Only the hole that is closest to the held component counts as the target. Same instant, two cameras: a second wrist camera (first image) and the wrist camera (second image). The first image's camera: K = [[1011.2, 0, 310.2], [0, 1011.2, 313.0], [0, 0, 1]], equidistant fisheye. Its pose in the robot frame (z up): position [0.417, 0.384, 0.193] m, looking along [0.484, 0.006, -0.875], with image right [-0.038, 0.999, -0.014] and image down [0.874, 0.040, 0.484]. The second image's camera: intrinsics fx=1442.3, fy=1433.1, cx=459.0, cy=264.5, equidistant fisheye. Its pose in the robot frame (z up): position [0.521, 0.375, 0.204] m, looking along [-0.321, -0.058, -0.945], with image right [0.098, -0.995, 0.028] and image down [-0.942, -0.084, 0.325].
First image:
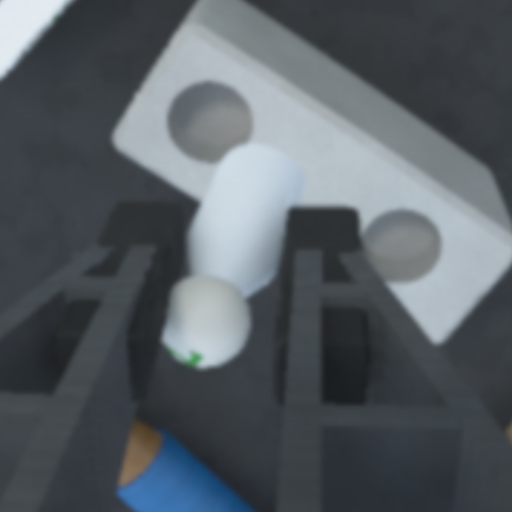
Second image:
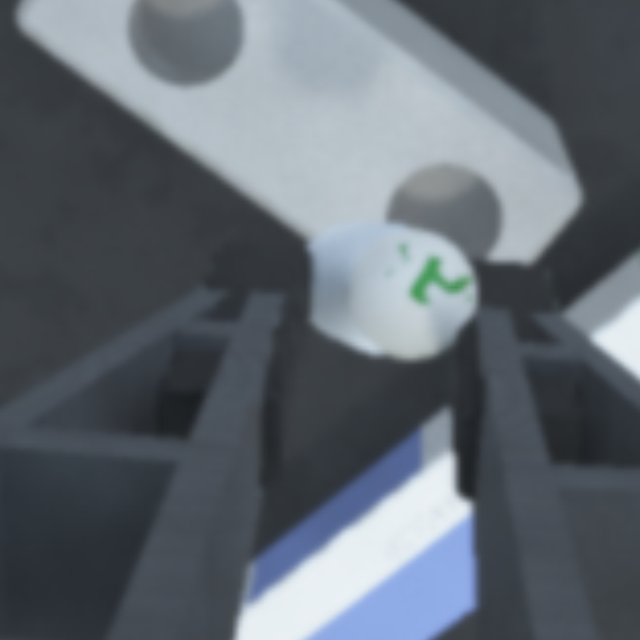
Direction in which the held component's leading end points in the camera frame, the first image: [0.22, -0.71, 0.67]
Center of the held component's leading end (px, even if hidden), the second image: (353, 281)
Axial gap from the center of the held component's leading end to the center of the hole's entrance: 24.5 mm
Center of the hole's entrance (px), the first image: (209, 122)

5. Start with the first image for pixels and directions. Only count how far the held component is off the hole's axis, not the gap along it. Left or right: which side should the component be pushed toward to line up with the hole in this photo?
left

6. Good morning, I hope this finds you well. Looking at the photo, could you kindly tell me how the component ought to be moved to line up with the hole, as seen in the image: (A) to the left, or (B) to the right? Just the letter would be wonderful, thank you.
A
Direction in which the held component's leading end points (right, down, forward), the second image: [-0.25, -0.03, 0.97]
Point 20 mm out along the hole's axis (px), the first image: (195, 165)

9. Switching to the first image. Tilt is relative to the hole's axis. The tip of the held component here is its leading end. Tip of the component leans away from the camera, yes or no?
No
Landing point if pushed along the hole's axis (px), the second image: (362, 214)
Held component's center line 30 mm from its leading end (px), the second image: (416, 295)

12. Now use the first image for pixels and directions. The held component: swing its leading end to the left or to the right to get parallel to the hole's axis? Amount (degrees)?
Left, 7°

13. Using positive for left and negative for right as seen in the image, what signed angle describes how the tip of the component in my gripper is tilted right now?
-7°
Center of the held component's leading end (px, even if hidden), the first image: (262, 177)
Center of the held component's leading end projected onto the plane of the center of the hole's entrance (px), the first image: (271, 123)
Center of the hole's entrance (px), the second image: (444, 219)
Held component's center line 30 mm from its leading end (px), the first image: (200, 331)

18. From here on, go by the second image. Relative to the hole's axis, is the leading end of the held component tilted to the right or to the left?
Left

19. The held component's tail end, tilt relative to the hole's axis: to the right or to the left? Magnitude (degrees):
Right, 12°
